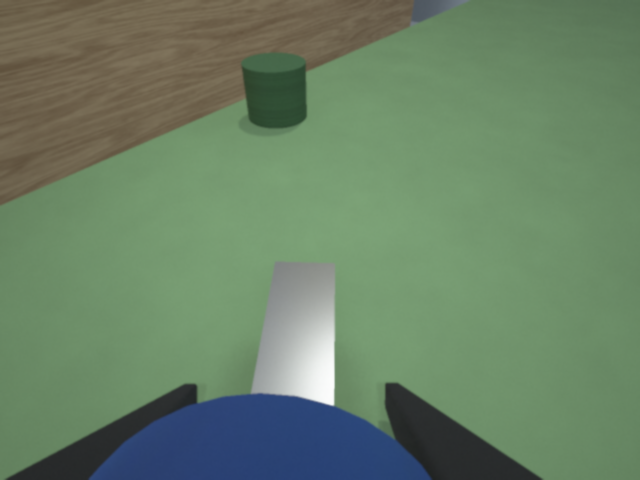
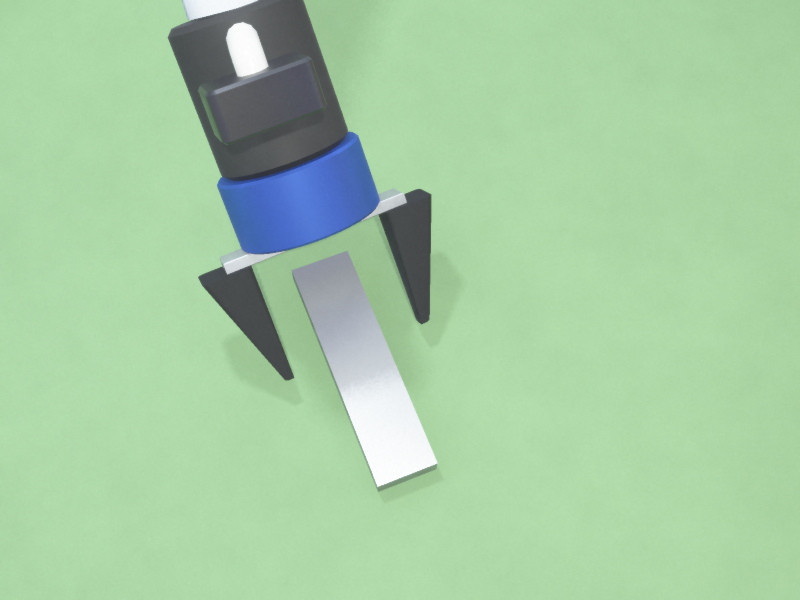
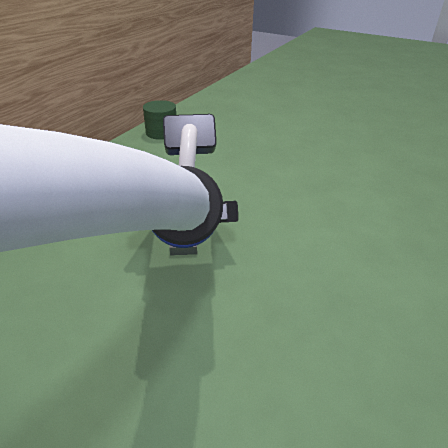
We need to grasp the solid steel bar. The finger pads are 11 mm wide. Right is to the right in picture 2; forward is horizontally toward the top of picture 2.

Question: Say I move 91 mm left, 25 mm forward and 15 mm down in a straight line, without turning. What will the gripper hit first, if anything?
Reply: The solid steel bar
